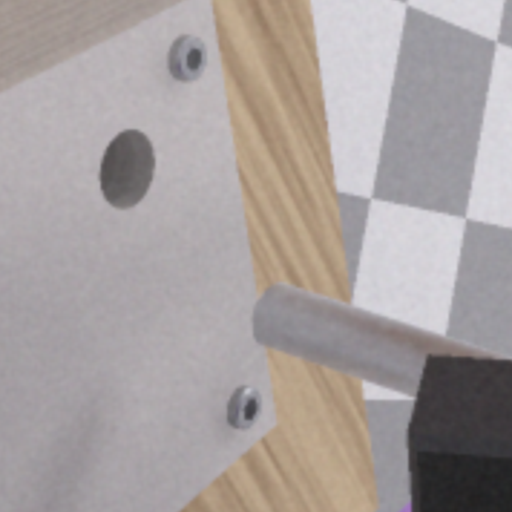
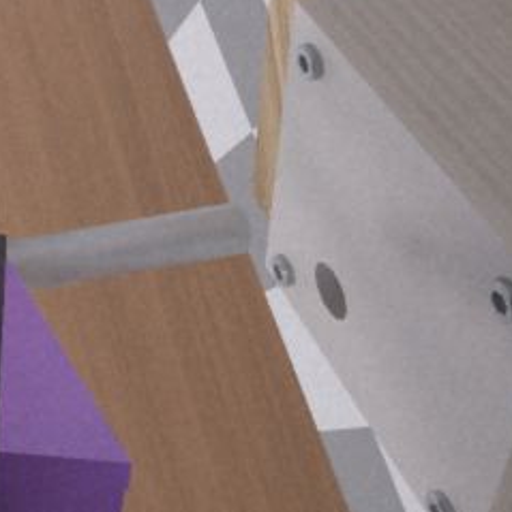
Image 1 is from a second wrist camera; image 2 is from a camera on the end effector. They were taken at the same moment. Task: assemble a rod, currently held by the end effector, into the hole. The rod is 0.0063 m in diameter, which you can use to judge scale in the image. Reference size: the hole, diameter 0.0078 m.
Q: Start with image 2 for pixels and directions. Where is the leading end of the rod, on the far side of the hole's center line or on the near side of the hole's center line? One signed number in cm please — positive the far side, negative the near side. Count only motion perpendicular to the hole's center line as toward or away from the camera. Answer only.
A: -1.06
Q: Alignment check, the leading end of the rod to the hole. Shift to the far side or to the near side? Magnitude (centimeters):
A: Far side, 1.06 cm
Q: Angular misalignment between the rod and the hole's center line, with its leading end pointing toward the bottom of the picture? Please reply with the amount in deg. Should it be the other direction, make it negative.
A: 5
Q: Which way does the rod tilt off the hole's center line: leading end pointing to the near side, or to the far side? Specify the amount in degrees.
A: Far side, 6°
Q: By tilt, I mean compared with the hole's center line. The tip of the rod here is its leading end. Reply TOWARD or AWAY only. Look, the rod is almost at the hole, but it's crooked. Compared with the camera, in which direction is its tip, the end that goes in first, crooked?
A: AWAY
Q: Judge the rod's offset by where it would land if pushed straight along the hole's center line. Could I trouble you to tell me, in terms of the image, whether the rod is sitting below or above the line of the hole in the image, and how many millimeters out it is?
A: Above, 10.6 mm
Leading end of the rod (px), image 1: x=266, y=311
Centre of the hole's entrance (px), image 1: x=127, y=169
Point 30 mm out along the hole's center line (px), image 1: x=391, y=212
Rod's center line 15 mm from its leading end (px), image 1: x=399, y=356
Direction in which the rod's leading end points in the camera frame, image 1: [-0.90, -0.22, 0.39]
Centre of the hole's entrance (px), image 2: x=330, y=291
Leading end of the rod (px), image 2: x=243, y=226
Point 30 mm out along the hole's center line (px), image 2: x=117, y=355
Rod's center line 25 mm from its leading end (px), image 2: x=54, y=260
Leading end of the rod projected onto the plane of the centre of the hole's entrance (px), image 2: x=331, y=201
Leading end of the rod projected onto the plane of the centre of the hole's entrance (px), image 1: x=170, y=292
